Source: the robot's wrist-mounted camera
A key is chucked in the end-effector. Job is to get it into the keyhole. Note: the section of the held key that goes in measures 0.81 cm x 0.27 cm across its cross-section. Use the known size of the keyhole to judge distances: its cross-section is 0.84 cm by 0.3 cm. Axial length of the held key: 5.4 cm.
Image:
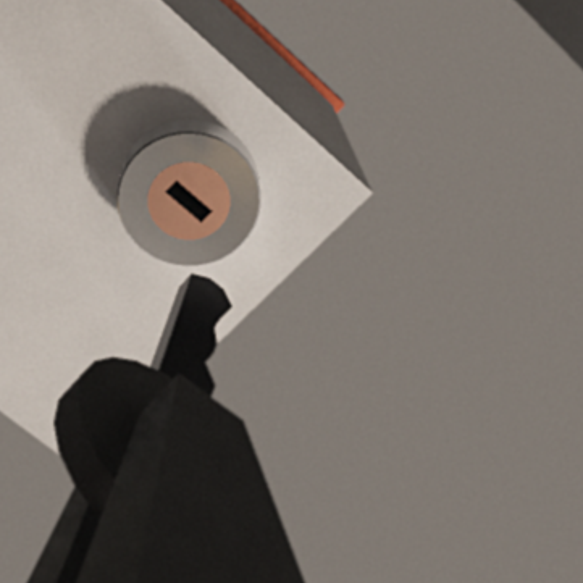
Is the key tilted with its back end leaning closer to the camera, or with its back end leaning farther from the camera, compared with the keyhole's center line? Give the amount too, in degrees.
2° closer
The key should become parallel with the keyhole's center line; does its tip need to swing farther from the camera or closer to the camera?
closer
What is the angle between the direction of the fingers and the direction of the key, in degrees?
7
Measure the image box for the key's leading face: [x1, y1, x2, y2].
[197, 277, 223, 302]
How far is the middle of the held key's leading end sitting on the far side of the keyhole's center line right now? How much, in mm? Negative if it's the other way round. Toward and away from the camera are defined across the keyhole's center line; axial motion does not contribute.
0
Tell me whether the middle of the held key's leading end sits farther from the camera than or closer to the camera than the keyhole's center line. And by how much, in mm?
0 mm
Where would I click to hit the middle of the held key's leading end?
(210, 290)
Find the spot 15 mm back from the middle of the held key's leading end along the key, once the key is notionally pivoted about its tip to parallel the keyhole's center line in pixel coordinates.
(211, 341)
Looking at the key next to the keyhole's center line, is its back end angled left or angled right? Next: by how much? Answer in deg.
7° left
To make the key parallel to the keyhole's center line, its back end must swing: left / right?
right
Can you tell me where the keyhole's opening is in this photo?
(188, 201)
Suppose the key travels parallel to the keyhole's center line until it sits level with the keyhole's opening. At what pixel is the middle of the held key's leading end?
(209, 199)
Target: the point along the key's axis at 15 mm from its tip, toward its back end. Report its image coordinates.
(197, 337)
